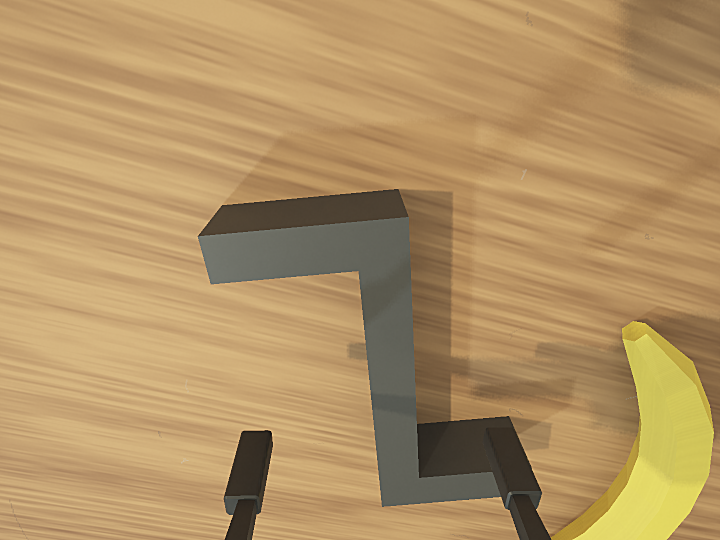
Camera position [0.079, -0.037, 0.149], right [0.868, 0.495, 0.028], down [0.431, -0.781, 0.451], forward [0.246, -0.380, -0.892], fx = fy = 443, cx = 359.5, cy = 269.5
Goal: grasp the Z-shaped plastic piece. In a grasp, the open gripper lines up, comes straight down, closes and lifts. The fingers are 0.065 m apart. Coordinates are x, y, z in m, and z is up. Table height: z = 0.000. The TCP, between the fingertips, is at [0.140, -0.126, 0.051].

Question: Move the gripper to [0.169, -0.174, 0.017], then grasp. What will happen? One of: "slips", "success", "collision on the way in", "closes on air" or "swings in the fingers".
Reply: collision on the way in
